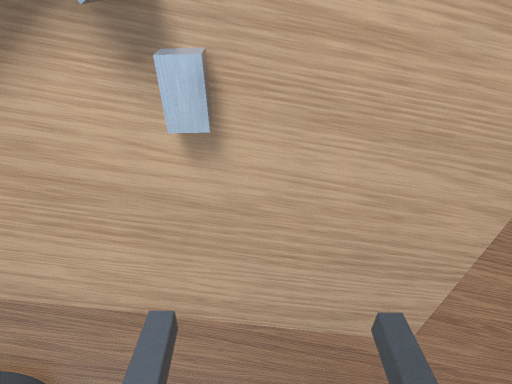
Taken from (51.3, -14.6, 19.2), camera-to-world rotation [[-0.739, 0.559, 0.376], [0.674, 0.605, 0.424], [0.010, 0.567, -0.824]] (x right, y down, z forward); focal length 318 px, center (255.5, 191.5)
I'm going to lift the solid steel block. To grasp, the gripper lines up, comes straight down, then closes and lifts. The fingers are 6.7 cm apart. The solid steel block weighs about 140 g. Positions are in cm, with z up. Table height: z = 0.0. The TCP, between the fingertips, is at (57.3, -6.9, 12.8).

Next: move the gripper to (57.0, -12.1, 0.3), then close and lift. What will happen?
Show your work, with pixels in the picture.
Open fingertips: (151, 87) and (265, 90)
Their height above the table: 0.3 cm
Way in: clear.
The fingers overlap it by 1.4 cm from their tips.
Width at the pads: 2.4 cm
Once gripped, the pads press on it head-on.
Weight: about 140 g
Center of mass: (186, 91), 0.0 cm horizontally from the middle of where it's gripped
The pads can hold that.
Answer: It's held firmly, and lifts cleanly.
